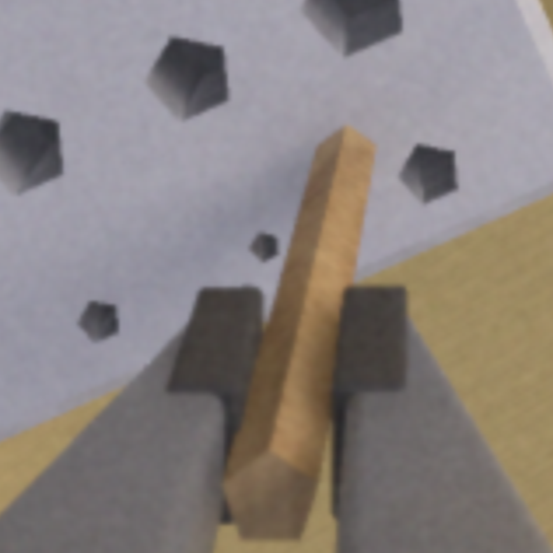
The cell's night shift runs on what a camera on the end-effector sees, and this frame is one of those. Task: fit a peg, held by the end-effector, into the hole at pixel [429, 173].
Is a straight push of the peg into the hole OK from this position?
No. Roll the peg 24° counterclockwise, as seen from its back end. Move the peg 9.5 mm right and 1.8 mm to the far side. Then slide it straight in.
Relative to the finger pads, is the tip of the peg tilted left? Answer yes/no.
no
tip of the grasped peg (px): (346, 154)
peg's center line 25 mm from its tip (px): (329, 235)
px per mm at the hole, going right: 8.8
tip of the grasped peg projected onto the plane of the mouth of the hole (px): (347, 154)
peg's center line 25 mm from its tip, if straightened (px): (337, 230)
